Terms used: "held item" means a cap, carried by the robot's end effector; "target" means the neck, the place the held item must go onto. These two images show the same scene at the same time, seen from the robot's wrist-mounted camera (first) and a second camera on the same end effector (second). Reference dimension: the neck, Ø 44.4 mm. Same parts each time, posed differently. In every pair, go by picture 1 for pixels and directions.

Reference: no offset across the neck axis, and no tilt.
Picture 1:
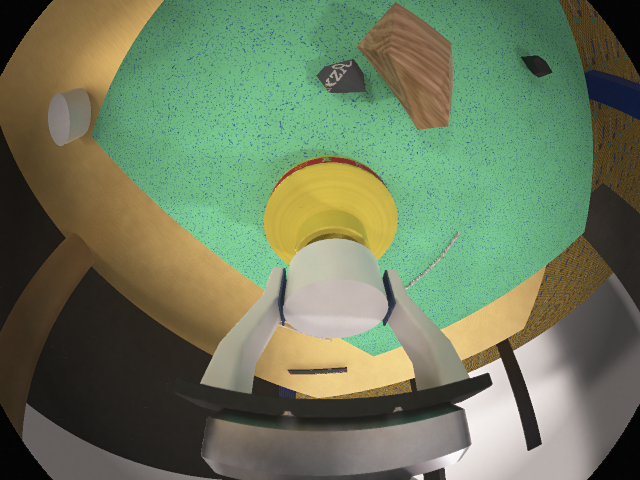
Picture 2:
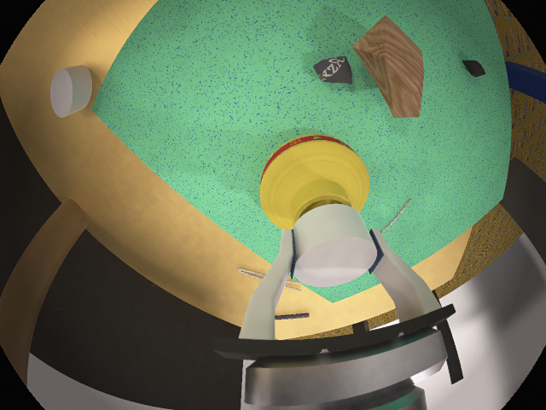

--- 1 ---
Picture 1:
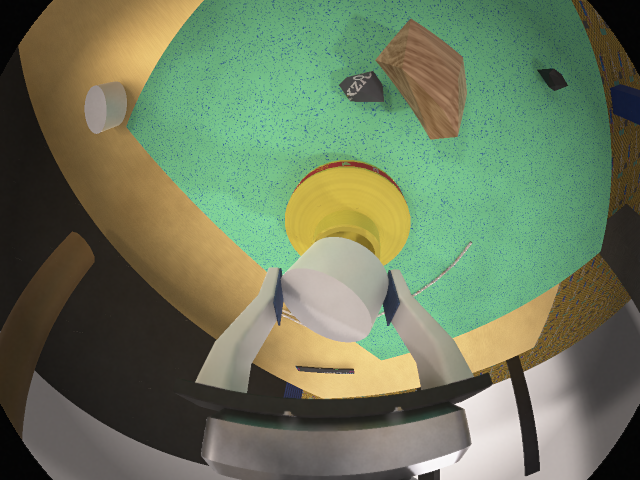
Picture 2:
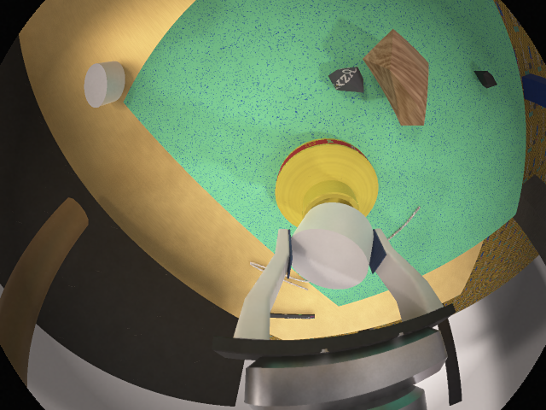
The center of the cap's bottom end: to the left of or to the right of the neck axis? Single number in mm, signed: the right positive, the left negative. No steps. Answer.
0
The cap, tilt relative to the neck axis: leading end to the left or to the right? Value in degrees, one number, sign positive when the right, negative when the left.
21
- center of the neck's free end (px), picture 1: (345, 255)
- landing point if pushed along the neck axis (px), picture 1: (346, 250)
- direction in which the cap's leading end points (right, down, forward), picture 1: [0.48, -0.51, 0.71]

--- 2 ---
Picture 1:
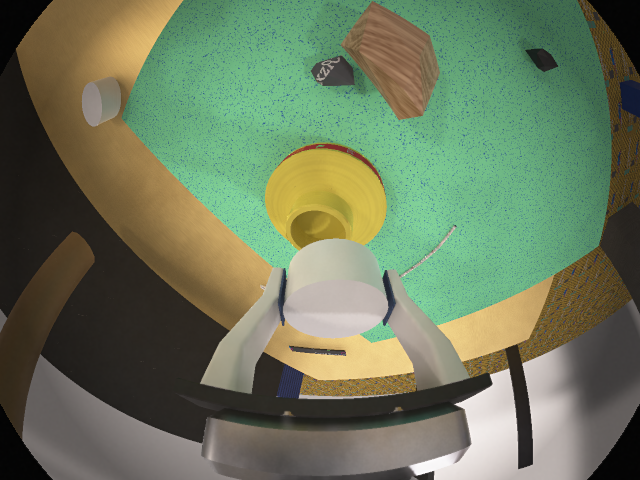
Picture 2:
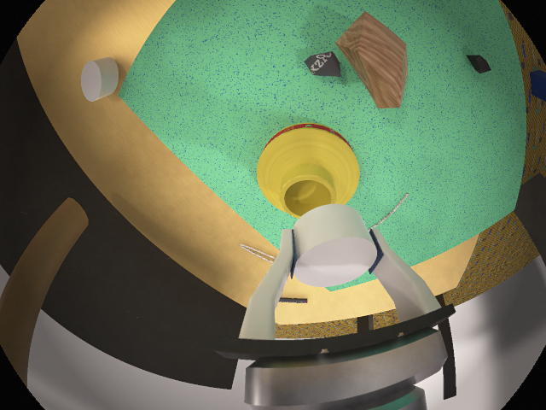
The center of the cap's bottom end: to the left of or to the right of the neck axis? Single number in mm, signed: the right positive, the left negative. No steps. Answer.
14
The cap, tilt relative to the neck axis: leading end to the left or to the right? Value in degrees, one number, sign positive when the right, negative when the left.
-8
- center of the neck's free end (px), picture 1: (317, 234)
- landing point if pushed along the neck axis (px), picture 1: (339, 236)
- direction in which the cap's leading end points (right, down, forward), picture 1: [0.01, -0.61, 0.79]

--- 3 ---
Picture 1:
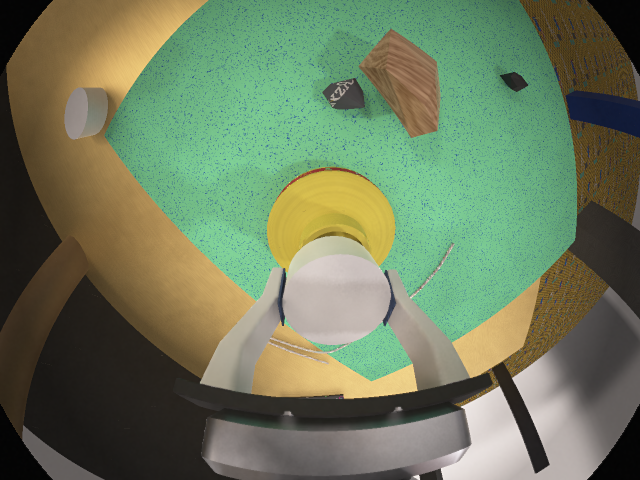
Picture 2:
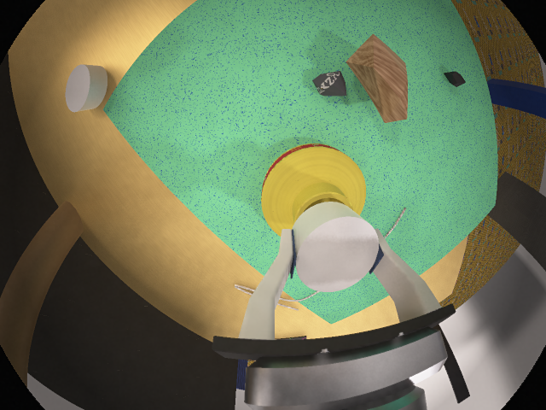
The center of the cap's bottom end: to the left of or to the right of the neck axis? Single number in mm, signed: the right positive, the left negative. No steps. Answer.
-3
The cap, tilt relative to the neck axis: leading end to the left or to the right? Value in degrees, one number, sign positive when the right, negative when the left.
-3
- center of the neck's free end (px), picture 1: (335, 259)
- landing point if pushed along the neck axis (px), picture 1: (330, 263)
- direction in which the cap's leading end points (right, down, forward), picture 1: [-0.04, -0.30, 0.95]

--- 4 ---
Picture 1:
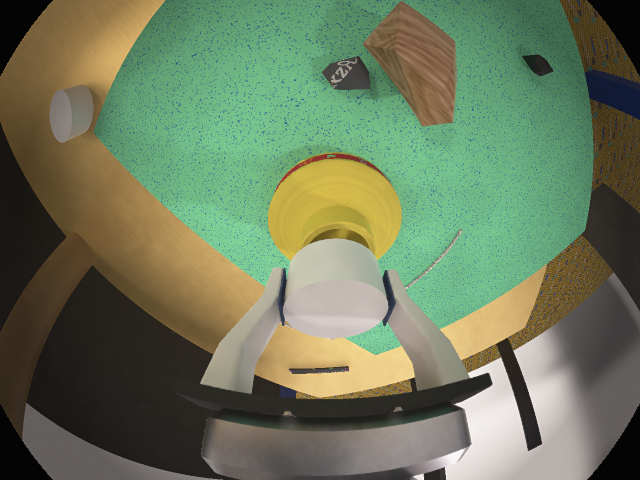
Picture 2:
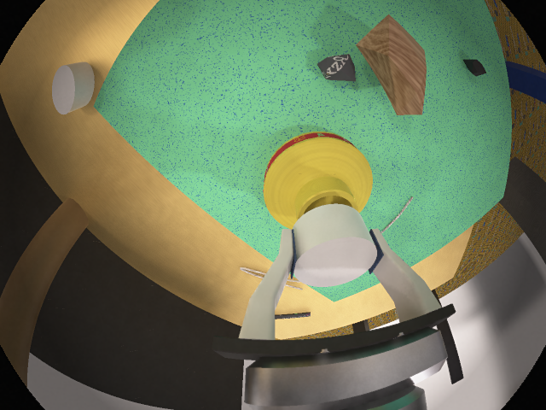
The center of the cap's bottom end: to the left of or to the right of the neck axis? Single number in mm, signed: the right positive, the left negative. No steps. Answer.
-3
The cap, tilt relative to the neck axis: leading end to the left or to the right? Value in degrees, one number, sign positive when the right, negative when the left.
0
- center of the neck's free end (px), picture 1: (338, 254)
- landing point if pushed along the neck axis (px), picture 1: (332, 257)
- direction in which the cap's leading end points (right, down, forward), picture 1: [0.01, -0.61, 0.79]

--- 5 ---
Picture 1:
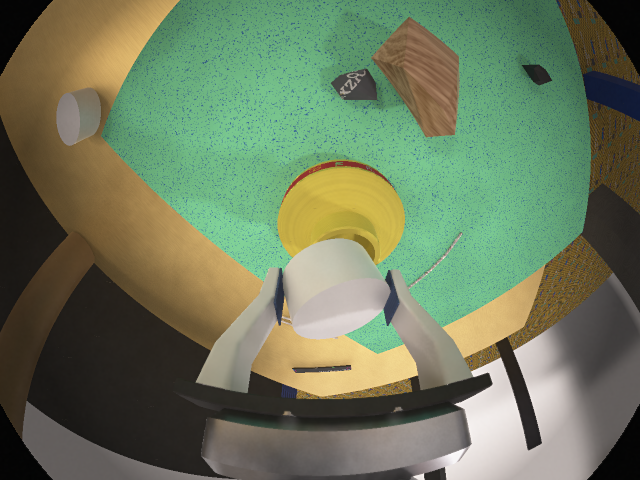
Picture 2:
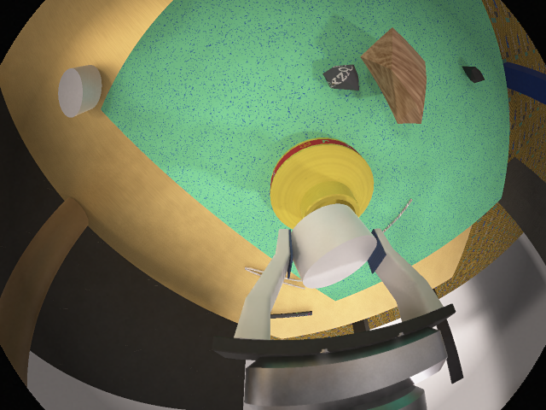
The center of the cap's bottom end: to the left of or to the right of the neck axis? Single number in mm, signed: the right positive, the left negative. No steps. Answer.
-12
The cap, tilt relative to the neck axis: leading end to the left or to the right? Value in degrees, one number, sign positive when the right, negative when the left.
-17
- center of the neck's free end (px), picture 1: (345, 257)
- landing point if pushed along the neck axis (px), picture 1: (326, 251)
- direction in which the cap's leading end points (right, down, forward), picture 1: [-0.29, -0.61, 0.73]
